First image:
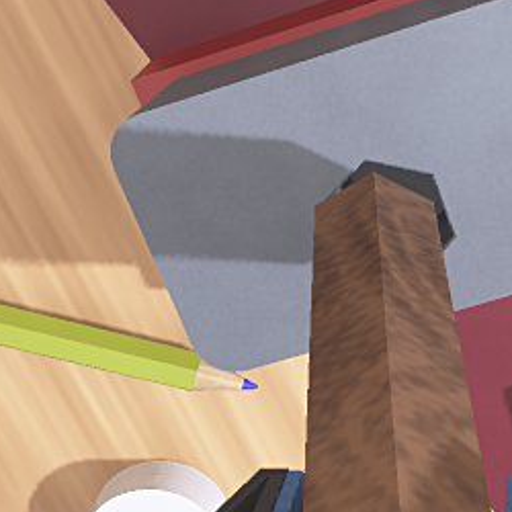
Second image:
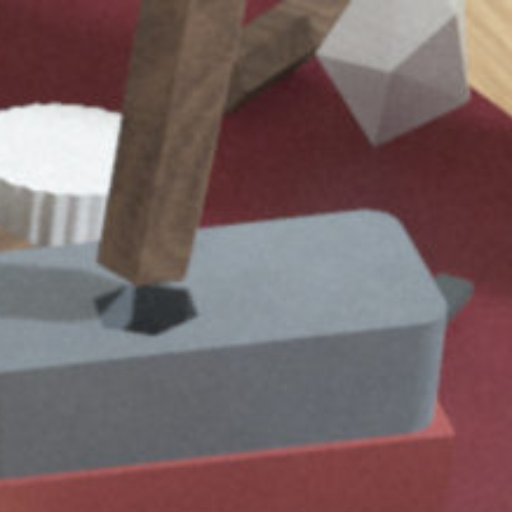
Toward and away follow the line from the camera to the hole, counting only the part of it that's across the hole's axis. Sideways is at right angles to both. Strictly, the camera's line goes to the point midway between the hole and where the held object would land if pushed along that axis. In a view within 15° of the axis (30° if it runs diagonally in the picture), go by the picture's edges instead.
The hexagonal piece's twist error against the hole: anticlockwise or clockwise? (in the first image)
The twist error is clockwise.

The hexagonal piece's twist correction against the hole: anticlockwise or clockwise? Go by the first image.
The twist correction is anticlockwise.

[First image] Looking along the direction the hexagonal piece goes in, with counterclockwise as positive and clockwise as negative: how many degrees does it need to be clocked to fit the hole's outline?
19°

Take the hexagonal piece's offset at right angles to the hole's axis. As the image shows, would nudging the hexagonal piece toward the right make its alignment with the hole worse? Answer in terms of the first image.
No

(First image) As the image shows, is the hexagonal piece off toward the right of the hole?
No

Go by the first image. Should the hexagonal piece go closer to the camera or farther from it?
Farther

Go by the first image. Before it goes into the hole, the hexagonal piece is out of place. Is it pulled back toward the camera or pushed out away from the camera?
Pulled back

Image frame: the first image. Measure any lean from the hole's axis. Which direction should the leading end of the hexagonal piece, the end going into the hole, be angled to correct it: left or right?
right

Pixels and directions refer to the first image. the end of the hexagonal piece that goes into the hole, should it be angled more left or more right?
right
